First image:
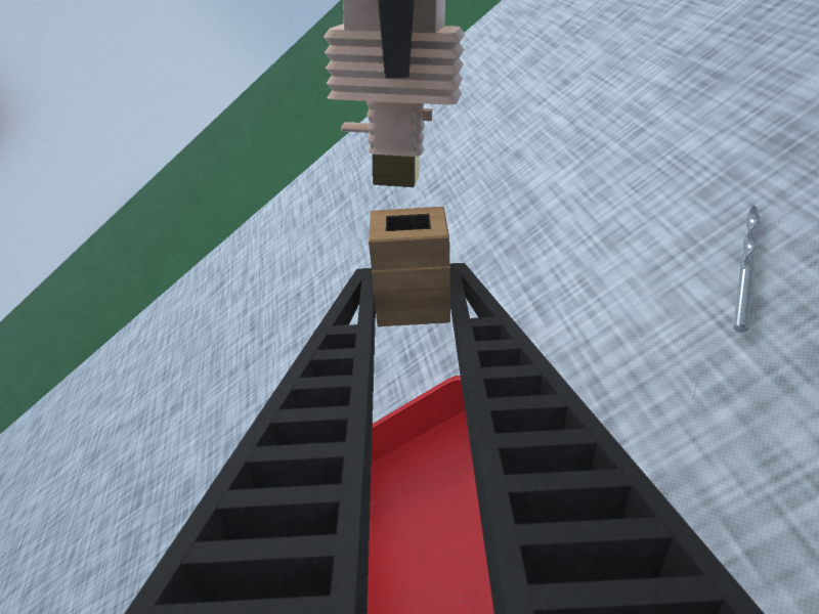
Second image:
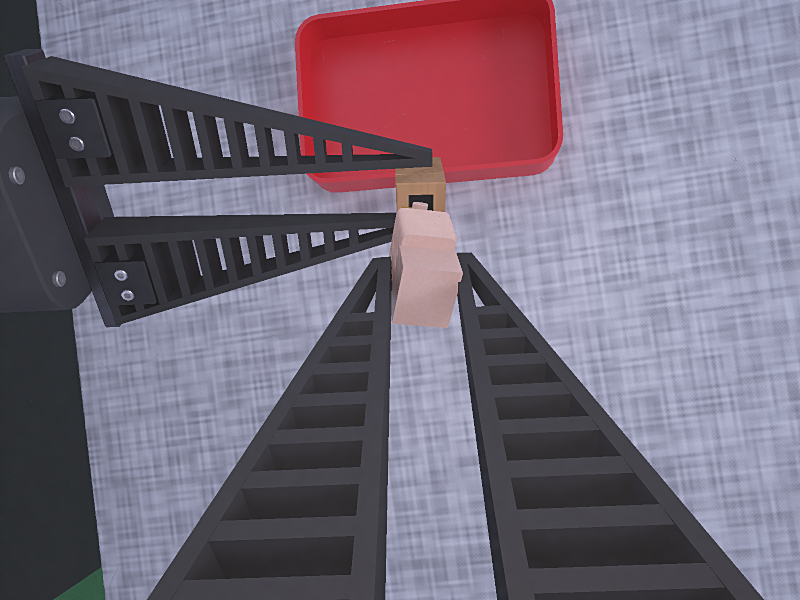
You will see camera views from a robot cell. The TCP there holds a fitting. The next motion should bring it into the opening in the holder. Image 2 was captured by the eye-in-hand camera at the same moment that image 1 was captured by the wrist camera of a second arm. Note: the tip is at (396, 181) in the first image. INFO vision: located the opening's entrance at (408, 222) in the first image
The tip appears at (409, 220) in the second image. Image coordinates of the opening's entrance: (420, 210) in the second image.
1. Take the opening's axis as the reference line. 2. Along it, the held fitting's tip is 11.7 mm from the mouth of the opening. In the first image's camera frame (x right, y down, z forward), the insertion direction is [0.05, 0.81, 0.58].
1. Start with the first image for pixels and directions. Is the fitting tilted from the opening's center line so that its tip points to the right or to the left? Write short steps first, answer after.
Tip at (396, 181)
10 mm back along its center line: (396, 133)
If it were straight, that would be at (393, 134)
The difference has a component of 3.2 px to the right
At about 4.98 px/mm, that's 3.2 / 4.98 = 0.6 mm
Its tail end leans asin(0.6 / 10) = 3° that way, so its tip points to the left
So: left
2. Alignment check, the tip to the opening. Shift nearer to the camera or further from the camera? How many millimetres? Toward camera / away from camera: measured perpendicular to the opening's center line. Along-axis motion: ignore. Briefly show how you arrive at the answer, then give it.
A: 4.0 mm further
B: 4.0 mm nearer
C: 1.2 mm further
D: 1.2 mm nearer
The first image: tip at (396, 181), opening at (408, 222)
The second image: tip at (409, 220), opening at (420, 210)
Let g be the gap along the axis, d the offset away from the first image's camera, and s the offset to the right in the first image
s ≈ -2.0 mm
In the first image it looks 8.6 mm out along the axis: 0.89 g + 0.46 d = 8.6
In the second image it looks -3.8 mm across the axis (right is positive): 1.0 d - 0.09 s = -3.8
Solving: g = 11.7 mm, d = -4.0 mm
So: A
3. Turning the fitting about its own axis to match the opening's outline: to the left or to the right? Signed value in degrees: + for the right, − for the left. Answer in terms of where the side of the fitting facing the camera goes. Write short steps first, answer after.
Across its tip, its midline runs from (376, 180) to (416, 183)
Matched to the opening, that would run from (376, 181) to (416, 181)
So it's rolled about 11° to the left
So: 11
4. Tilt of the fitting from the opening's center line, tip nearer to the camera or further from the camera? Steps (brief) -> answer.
Tip at (396, 181)
10 mm back along its center line: (396, 133)
If it were straight, that would be at (393, 134)
The difference has a component of 1.3 px further from the camera
At about 1.66 px/mm, that's 1.3 / 1.66 = 0.8 mm
Its tail end leans asin(0.8 / 10) = 5° that way, so its tip points nearer to the camera
So: nearer
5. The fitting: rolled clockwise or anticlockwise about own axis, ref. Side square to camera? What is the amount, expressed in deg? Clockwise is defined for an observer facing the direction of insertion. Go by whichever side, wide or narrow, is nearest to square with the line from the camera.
10 degrees clockwise
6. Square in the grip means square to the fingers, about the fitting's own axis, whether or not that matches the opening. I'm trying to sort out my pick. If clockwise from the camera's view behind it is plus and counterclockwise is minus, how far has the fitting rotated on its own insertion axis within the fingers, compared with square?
14°
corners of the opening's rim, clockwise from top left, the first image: (387, 216), (428, 214), (429, 228), (387, 230)
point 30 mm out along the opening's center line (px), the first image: (400, 85)
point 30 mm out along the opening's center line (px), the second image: (426, 255)
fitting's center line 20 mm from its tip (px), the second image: (417, 256)
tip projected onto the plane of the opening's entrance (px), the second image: (407, 204)
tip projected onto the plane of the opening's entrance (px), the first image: (399, 231)
